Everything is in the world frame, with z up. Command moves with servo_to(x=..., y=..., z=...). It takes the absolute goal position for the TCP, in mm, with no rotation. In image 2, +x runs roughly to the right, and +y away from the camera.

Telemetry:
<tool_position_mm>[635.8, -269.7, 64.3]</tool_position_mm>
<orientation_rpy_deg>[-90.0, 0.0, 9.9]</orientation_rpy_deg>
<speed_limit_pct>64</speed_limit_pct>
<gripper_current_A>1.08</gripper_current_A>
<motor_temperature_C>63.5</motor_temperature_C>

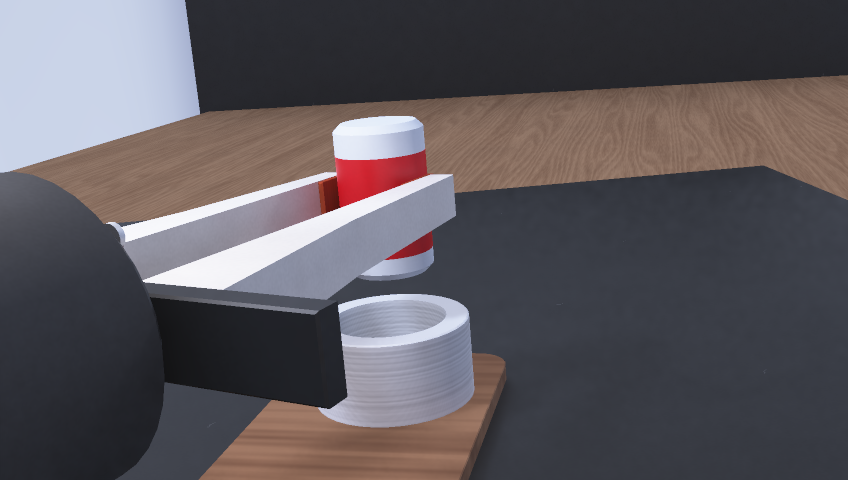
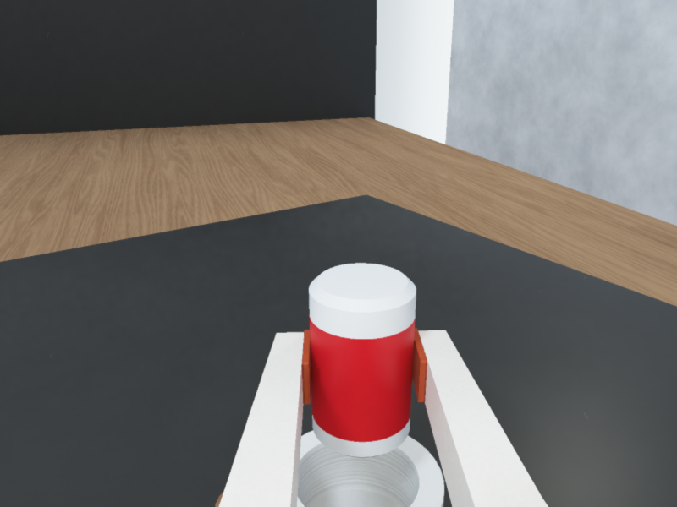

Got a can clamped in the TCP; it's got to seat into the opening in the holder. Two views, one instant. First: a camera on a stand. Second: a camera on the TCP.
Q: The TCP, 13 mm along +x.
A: servo_to(x=648.8, y=-269.7, z=64.3)
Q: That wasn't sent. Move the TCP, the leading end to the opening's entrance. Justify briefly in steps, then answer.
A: Now at [635.8, -269.7, 64.3]
Move by [-0.9, -1.8, -13.9]
x: 635.8 - 0.9 = 634.9
y: -269.7 - 1.8 = -271.5
z: 64.3 - 13.9 = 50.4
Answer: servo_to(x=634.9, y=-271.5, z=50.4)
